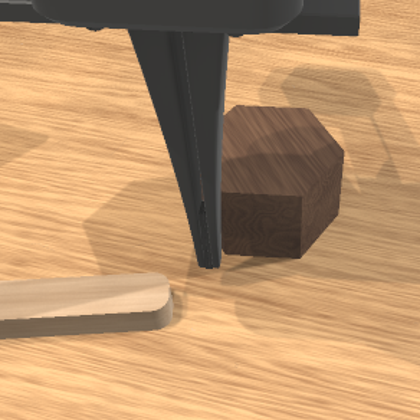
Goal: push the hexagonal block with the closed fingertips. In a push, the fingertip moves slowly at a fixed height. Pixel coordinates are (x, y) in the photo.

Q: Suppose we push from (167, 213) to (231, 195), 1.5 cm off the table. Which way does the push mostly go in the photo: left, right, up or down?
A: right

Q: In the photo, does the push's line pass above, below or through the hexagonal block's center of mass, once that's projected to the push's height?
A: Through it

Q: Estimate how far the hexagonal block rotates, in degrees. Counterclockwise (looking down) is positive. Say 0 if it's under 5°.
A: 0
